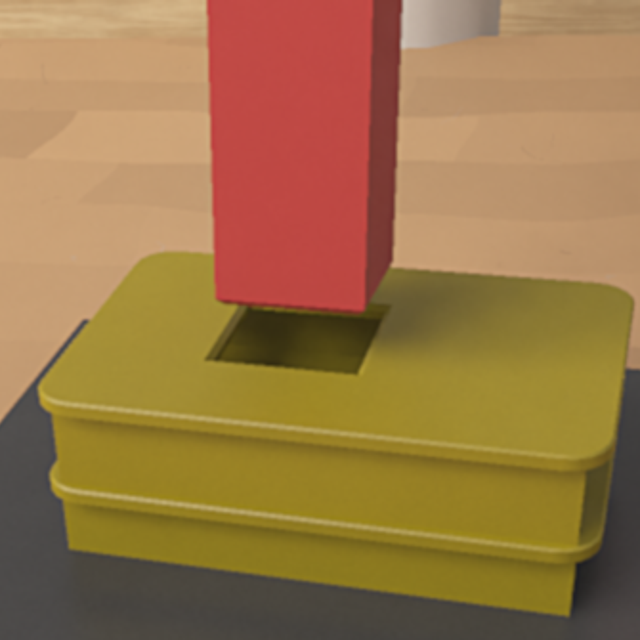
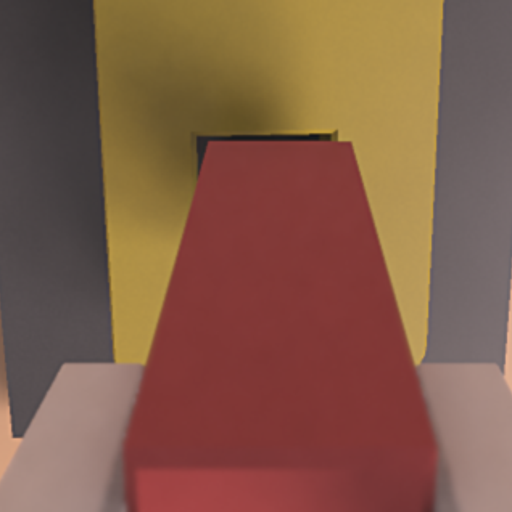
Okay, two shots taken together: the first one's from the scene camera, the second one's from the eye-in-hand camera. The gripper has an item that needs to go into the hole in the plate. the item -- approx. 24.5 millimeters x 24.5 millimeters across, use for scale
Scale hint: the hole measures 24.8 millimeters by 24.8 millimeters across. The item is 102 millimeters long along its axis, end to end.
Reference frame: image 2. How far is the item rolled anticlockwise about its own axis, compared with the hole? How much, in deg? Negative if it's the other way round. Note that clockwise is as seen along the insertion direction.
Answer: 0.0
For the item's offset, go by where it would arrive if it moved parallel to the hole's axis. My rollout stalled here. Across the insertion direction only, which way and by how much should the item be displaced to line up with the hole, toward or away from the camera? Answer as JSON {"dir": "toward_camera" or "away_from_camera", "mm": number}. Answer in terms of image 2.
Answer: {"dir": "away_from_camera", "mm": 1.0}
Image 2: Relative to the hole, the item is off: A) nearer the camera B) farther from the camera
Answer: A
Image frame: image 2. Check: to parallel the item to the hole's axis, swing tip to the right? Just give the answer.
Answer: no
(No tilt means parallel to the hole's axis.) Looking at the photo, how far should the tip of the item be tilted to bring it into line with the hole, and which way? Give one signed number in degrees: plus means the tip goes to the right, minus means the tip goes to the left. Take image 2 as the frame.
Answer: -5.1°
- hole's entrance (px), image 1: [300, 331]
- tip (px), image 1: [306, 286]
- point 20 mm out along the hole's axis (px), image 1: [299, 220]
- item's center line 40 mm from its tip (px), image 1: [308, 34]
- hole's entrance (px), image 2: [265, 200]
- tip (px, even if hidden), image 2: [280, 207]
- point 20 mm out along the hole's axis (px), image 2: [274, 235]
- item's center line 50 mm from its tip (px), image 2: [280, 323]
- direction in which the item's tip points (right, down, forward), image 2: [0.00, -0.31, 0.95]
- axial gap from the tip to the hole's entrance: 9.4 mm
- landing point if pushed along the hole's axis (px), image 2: [275, 192]
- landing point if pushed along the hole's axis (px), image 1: [307, 337]
